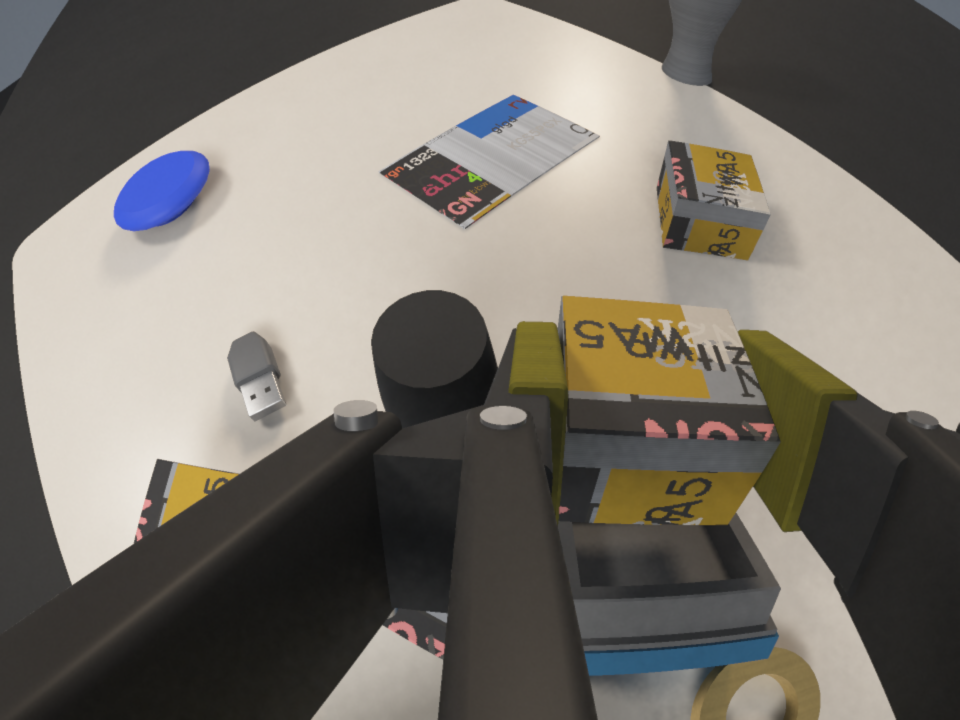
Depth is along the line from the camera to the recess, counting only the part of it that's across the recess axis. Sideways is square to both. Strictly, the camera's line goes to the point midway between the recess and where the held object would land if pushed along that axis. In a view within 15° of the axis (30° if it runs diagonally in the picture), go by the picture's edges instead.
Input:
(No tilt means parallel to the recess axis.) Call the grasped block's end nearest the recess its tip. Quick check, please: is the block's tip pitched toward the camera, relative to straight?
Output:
No

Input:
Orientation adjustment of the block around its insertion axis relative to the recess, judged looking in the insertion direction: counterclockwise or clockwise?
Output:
counterclockwise

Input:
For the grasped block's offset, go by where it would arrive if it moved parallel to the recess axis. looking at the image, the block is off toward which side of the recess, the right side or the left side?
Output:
the left side

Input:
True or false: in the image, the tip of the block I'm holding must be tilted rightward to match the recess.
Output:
True

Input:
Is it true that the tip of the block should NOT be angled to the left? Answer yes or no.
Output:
yes
